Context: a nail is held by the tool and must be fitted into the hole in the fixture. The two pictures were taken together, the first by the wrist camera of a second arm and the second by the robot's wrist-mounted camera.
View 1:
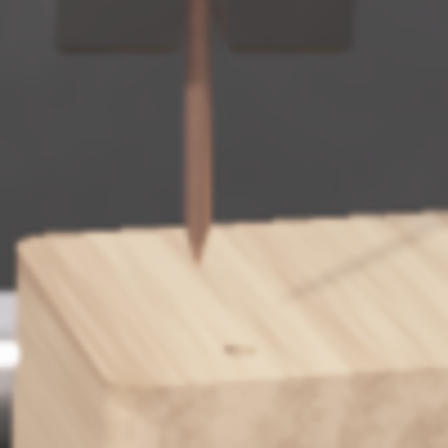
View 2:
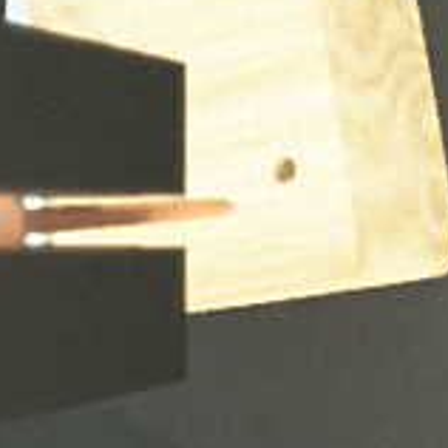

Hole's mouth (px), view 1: [239, 350]
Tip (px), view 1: [197, 265]
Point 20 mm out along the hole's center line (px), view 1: [250, 172]
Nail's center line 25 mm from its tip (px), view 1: [197, 38]
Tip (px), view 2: [236, 206]
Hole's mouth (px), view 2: [284, 169]
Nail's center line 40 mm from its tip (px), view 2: [15, 222]
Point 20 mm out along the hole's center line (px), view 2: [201, 161]
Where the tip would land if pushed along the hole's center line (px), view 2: [271, 207]
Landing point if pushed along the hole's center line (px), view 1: [193, 344]

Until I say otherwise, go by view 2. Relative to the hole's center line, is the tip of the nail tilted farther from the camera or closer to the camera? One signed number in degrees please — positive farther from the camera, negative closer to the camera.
+1

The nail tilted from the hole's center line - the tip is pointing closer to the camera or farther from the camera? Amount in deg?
Farther, 1°

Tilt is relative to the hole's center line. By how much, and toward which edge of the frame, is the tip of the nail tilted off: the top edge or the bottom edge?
3° toward the top edge

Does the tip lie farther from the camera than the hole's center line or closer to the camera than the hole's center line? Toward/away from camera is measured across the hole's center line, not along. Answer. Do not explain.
Farther

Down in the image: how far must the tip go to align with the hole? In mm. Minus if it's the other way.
-5

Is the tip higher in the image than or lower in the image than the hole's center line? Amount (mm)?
Lower, 5 mm

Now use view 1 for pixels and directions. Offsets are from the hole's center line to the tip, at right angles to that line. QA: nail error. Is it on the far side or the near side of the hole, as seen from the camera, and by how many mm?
Far side, 1 mm

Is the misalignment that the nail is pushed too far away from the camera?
Yes
